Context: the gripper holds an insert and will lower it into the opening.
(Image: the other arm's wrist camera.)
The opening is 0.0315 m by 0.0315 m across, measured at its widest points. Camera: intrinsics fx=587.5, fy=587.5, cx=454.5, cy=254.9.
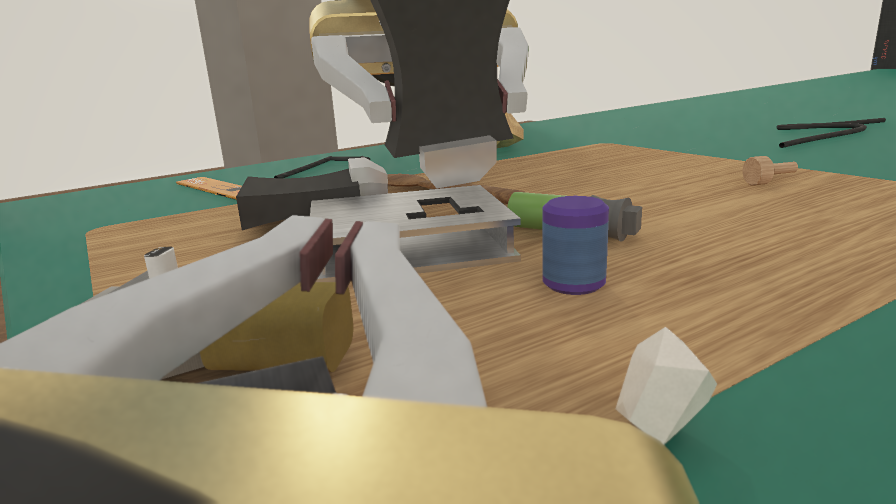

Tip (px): (451, 176)
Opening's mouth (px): (439, 206)
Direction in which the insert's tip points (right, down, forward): [0.05, 0.86, 0.51]
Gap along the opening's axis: 0.0144 m
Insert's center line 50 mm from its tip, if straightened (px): (444, 58)
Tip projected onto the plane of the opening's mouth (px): (452, 208)
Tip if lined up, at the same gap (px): (438, 175)
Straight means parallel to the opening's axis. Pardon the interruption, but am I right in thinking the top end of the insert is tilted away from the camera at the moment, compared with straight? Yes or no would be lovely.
No
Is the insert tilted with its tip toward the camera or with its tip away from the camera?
It's tilted 11.2° with its tip away from the camera.
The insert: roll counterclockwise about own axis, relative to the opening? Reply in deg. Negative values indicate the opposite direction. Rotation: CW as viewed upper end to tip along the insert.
6.7
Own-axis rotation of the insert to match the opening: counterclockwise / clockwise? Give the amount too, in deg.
Clockwise, 6.7°
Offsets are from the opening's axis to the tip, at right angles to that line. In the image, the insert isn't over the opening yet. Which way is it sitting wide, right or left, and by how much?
Right, 5.7 mm
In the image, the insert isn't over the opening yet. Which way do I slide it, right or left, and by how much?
Left, 5.7 mm
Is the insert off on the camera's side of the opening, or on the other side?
the camera's side
